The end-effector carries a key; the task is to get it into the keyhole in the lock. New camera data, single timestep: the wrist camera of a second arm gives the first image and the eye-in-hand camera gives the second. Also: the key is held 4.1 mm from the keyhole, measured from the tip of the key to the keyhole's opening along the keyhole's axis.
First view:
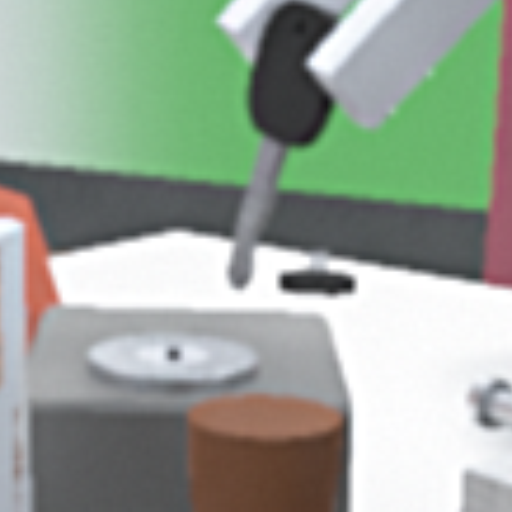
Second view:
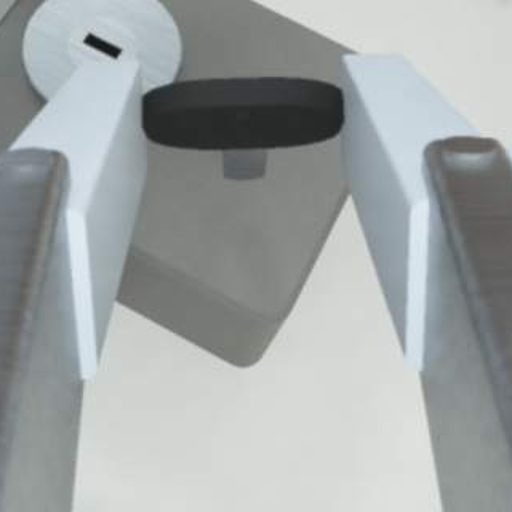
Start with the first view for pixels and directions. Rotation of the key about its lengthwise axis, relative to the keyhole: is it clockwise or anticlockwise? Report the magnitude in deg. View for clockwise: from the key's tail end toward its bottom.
29° anticlockwise

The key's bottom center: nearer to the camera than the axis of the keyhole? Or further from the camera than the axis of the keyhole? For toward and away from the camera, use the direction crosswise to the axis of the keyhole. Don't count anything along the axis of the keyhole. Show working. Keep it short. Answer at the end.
The first view: bottom at [235, 290], keyhole at [173, 354]
The second view: bottom at [243, 173], keyhole at [102, 46]
Let g be the gap along the axis, d the offset away from the first view's camera, and s the offset to the right in the first view
s ≈ 11.6 mm
In the first view it looks 12.7 mm out along the axis: 0.97 g + 0.24 d = 12.7
In the second view it looks 23.8 mm across the axis (right is positive): 0.84 d - 0.54 s = 23.8
Solving: g = 4.2 mm, d = 35.8 mm
So: Further

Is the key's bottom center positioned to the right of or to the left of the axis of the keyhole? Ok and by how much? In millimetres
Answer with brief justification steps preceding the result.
Bottom at [235, 290], keyhole at [173, 354]
Gap along the axis ≈ 4.1 mm
Pushed straight in, it lands at [235, 311]
Its miss has a component of 61.3 px to the right
Scale that way ≈ 5.28 px/mm
Offset = 61.3 / 5.28 = 11.6 mm
So: 11.6 mm right

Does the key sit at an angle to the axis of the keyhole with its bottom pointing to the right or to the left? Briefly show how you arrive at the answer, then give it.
Bottom at [235, 290]
50 mm back along its center line: [306, 36]
If it were straight, that would be at [239, 24]
The difference has a component of 67.1 px to the right
At about 5.3 px/mm, that's 67.1 / 5.3 = 12.7 mm
Its tail end leans asin(12.7 / 50) = 15° that way, so its bottom points to the left
So: Left
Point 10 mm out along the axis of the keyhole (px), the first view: [173, 299]
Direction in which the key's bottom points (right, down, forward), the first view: [-0.30, 0.89, 0.34]
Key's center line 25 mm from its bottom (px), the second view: [243, 144]
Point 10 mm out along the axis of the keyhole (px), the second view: [101, 18]
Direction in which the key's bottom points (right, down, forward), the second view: [0.01, 0.23, 0.97]
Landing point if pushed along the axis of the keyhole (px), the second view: [240, 182]
